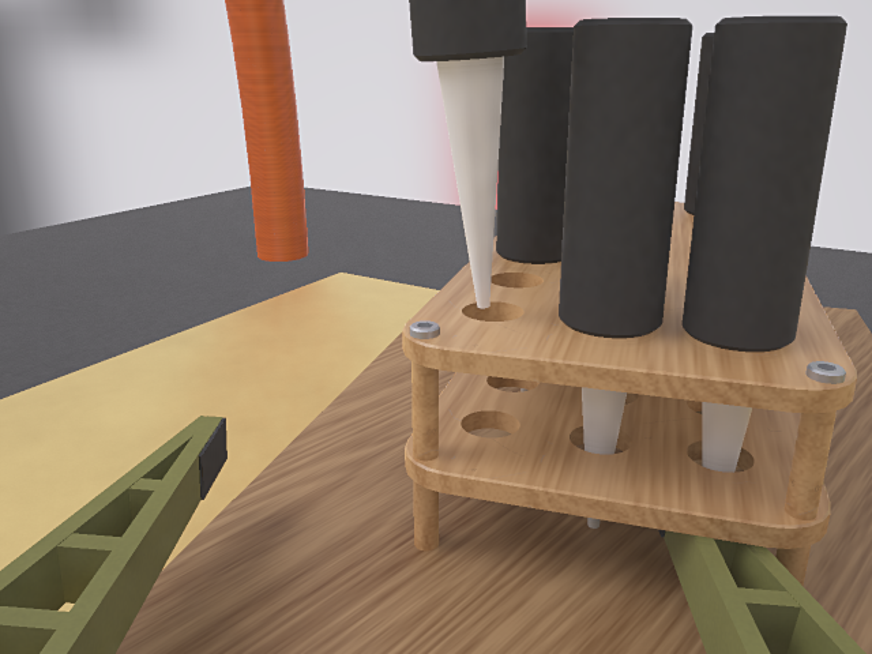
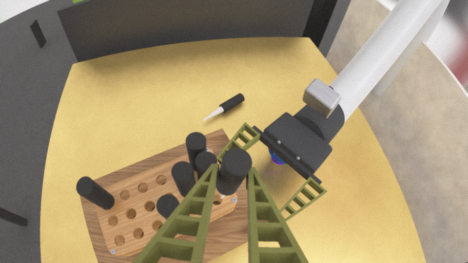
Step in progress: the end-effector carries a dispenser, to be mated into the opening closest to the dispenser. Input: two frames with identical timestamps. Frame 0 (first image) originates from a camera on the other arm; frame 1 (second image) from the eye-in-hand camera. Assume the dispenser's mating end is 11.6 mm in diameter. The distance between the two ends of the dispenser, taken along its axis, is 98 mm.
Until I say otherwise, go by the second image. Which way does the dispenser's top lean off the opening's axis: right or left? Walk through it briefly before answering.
Lower end at (221, 197)
50 mm back along its center line: (227, 183)
If it were straight, that would be at (223, 181)
The difference has a component of 4.3 px right
At about 1.21 px/mm, that's 4.3 / 1.21 = 3.6 mm
Its top leans asin(3.6 / 50) = 4° that way, so its lower end points left
Answer: Right
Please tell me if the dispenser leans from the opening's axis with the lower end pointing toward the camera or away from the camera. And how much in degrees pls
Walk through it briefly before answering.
Lower end at (221, 197)
50 mm back along its center line: (227, 183)
If it were straight, that would be at (223, 181)
The difference has a component of 1.3 px toward the camera
At about 1.13 px/mm, that's 1.3 / 1.13 = 1.2 mm
Its top leans asin(1.2 / 50) = 1° that way, so its lower end points away from the camera
Answer: Away, 1°
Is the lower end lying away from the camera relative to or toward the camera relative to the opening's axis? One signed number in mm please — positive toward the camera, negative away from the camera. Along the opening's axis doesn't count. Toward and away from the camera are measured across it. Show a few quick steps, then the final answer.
The second image: lower end at (221, 197), opening at (216, 199)
The first image: lower end at (483, 306), opening at (492, 311)
Let g be the gap along the axis, d the offset away from the second image's camera, and s the offset to the right in the second image
s ≈ 4.4 mm
In the second image it looks 2.3 mm out along the axis: 0.26 g + 0.97 d - 0.03 s = 2.3
In the first image it looks 0.9 mm out along the axis: 0.95 g - 0.23 d - 0.23 s = 0.9
Solving: g = 2.5 mm, d = 1.8 mm
Answer: -1.8
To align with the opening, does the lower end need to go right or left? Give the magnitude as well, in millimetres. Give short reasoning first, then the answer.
Lower end at (221, 197), opening at (216, 199)
Gap along the axis ≈ 2.5 mm
Pushed straight in, it lands at (221, 198)
Its miss has a component of 4.2 px right
Scale that way ≈ 0.96 px/mm
Offset = 4.2 / 0.96 = 4.4 mm
Answer: Left, 4.4 mm
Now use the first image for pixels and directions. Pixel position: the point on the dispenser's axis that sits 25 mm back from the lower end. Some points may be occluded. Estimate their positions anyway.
(476, 175)
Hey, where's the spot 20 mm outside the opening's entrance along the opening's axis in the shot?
(495, 210)
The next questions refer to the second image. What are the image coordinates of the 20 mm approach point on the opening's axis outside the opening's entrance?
(217, 194)
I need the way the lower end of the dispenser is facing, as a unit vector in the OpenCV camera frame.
[-0.16, 0.51, 0.84]
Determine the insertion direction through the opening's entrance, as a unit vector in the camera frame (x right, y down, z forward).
[-0.09, 0.54, 0.84]
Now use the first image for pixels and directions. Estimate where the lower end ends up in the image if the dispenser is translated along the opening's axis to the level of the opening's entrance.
(483, 318)
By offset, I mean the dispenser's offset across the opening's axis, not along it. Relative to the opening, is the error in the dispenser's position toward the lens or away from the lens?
Toward the lens
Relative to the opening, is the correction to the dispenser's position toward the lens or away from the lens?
Away from the lens
